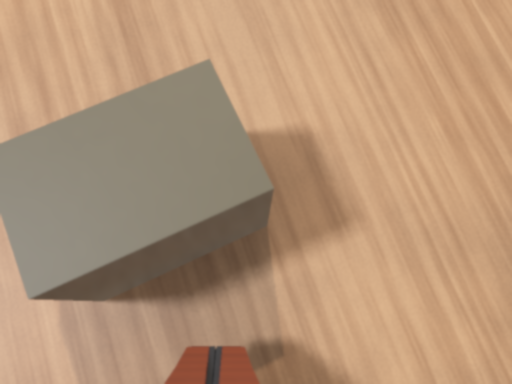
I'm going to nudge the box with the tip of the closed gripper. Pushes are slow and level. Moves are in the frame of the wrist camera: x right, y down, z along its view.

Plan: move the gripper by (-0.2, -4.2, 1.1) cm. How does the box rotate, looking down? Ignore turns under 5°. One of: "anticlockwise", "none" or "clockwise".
anticlockwise

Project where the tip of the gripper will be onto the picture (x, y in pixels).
(211, 196)

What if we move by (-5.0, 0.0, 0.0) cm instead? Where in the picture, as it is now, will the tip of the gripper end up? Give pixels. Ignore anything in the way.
(35, 350)

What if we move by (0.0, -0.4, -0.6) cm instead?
(214, 342)

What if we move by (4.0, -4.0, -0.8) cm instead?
(369, 206)

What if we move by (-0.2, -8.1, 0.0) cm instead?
(209, 56)

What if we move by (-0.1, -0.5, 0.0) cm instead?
(213, 331)

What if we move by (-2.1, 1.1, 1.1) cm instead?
(149, 371)
